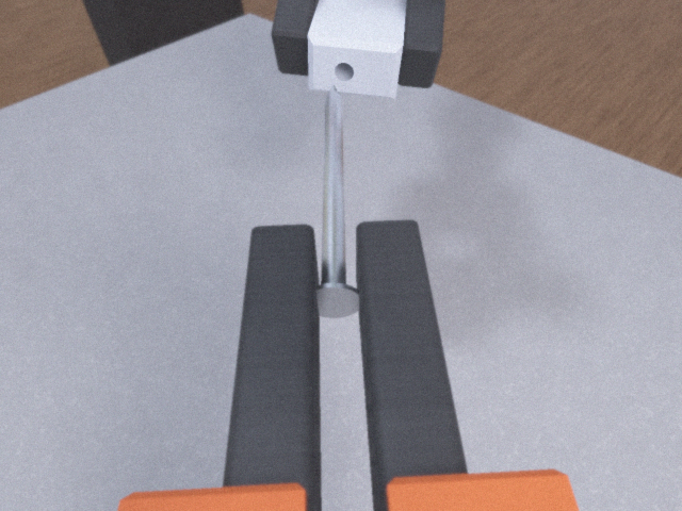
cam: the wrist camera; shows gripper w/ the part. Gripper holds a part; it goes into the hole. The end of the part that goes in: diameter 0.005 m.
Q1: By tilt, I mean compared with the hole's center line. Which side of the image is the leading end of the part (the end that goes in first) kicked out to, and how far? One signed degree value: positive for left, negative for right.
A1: 7°
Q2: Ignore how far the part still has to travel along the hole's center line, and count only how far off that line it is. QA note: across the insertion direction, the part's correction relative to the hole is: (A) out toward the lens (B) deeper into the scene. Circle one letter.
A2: A
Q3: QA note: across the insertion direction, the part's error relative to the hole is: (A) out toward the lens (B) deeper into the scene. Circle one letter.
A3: B
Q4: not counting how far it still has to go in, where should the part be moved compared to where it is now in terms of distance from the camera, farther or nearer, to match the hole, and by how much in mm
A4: nearer, 0.8 mm
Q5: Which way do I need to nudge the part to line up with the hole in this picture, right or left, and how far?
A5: Right, 2.2 mm
